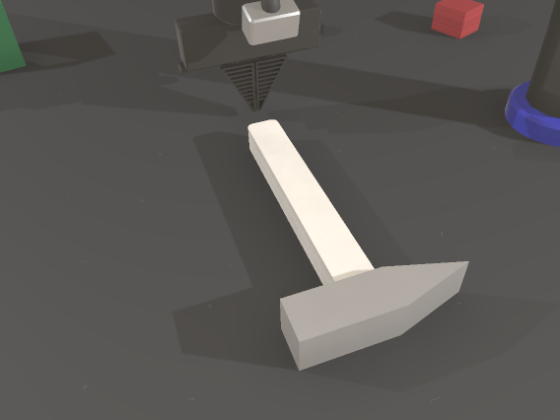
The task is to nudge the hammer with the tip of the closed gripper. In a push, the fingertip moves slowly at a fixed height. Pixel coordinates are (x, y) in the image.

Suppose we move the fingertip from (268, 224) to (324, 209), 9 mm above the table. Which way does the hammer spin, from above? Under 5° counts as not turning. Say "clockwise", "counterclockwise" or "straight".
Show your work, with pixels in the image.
In the image, it goes mostly right.
The center of mass is at (355, 297). Projected to the push's height, it's at (355, 302).
The push's line passes above the center of mass.
Pushing right, above the center of mass, turns it clockwise.
Answer: clockwise
